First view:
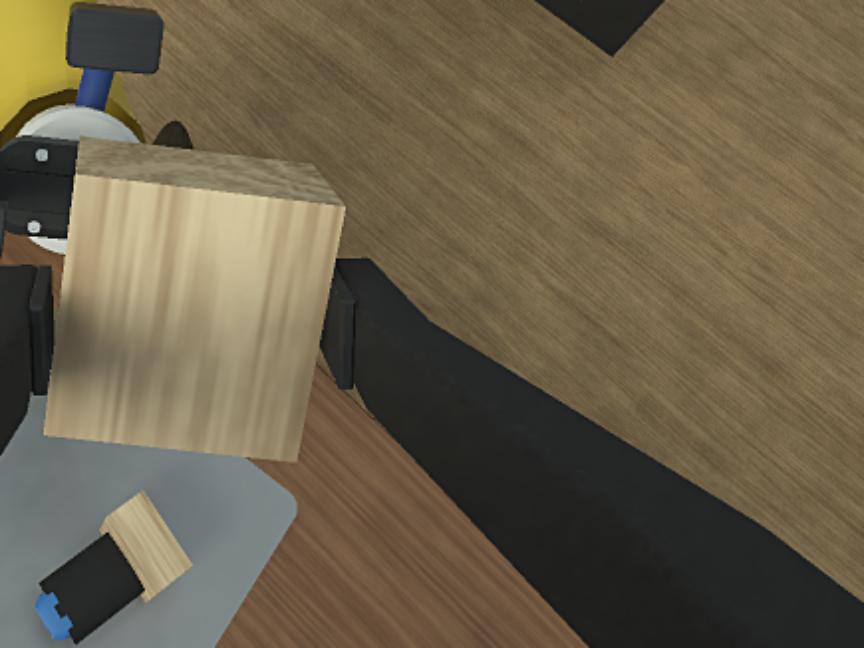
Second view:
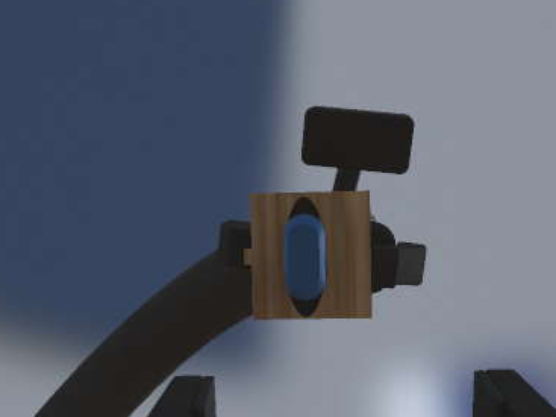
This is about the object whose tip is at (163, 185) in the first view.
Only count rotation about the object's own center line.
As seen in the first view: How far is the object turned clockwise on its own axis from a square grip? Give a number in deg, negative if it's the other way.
9
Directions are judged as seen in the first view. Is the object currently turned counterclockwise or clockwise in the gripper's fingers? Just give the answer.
clockwise
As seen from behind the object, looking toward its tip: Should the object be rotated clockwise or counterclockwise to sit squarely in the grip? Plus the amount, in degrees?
counterclockwise, 9°
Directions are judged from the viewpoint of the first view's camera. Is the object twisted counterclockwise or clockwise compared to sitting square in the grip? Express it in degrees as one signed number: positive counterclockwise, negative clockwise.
-9
